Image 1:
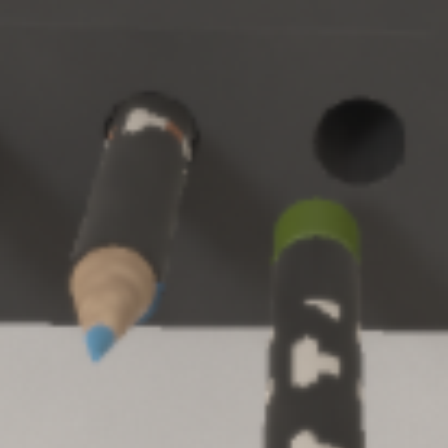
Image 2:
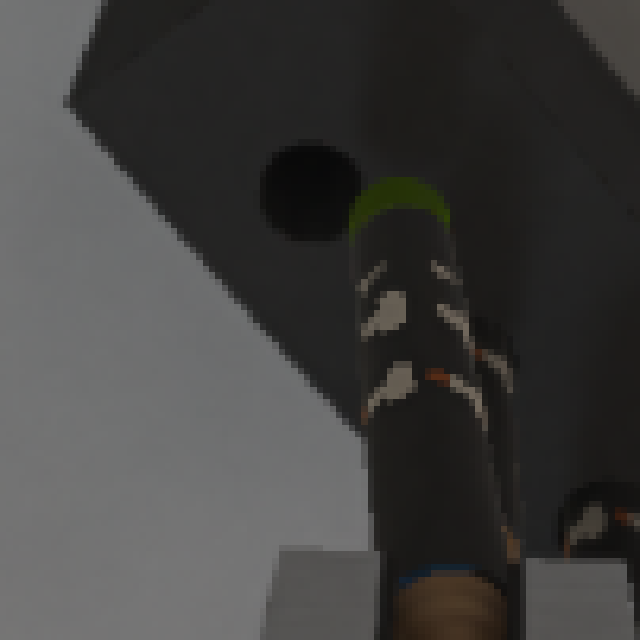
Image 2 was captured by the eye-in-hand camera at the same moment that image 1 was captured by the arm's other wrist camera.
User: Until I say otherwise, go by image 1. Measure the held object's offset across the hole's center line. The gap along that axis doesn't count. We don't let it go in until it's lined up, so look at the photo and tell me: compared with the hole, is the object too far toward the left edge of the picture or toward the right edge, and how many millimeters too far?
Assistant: Toward the left edge, 4.1 mm
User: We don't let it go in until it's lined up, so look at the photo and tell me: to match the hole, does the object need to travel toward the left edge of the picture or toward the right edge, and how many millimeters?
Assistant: Toward the right edge, 4.1 mm
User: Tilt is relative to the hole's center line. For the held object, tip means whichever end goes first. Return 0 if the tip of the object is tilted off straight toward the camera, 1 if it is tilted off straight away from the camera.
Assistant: 0
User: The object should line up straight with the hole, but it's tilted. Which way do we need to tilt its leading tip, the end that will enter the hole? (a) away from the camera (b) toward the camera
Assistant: a
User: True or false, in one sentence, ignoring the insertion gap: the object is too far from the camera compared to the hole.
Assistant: True, it is too far from the camera.
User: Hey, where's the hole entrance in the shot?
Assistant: (359, 142)
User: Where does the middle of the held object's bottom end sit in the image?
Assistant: (316, 232)
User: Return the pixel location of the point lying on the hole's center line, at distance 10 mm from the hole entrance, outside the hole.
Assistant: (360, 181)
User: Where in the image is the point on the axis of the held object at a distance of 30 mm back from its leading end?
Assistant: (314, 401)
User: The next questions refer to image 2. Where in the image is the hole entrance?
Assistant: (311, 193)
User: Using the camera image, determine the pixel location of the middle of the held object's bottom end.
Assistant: (399, 219)
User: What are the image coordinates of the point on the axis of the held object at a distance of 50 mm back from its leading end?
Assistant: (429, 467)
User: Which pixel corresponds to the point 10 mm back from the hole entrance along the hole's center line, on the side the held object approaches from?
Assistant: (307, 237)
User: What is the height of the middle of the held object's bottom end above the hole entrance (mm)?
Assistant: 7.7 mm
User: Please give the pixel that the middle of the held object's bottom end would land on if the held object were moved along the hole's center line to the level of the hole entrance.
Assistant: (399, 186)
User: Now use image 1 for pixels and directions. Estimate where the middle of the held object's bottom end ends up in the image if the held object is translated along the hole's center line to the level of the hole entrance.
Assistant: (317, 201)
